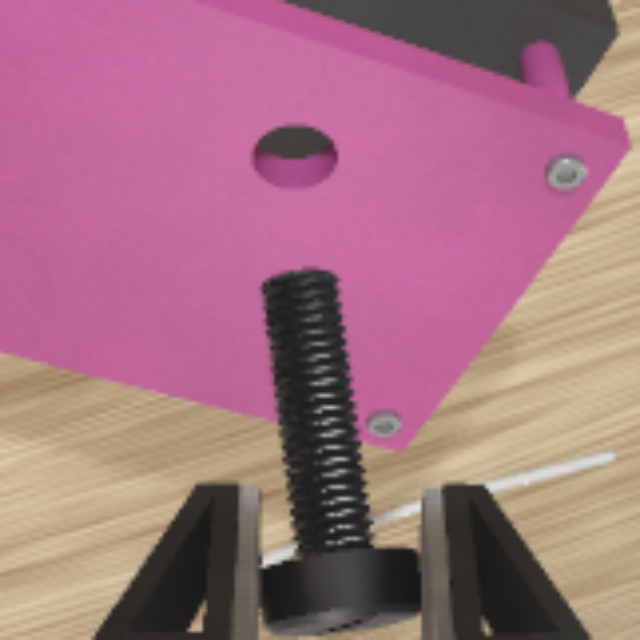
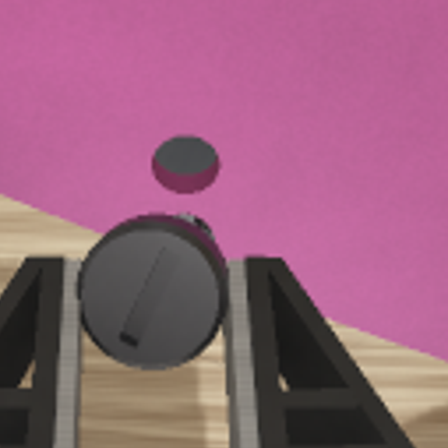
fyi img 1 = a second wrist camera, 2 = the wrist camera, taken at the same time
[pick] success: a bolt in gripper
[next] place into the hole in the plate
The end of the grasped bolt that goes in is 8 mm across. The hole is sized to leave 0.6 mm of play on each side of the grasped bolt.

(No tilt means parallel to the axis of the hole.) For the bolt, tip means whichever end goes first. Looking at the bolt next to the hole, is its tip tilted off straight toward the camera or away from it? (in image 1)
Its tip is tilted off toward the camera.
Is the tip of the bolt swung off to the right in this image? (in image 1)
No.
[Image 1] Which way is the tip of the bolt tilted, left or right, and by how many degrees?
Left, 5 degrees
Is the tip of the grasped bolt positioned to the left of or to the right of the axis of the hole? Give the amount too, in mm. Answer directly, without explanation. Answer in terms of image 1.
0.0 mm
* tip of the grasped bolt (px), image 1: (298, 281)
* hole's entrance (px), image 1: (294, 157)
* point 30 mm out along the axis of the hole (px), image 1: (302, 369)
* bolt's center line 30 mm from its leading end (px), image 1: (339, 582)
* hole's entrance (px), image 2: (185, 165)
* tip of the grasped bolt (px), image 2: (184, 244)
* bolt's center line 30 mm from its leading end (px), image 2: (154, 290)
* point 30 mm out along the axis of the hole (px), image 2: (183, 297)
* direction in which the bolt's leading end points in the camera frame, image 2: [0.13, 0.01, 0.99]
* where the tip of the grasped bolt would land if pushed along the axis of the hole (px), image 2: (185, 166)
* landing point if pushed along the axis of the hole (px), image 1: (294, 156)
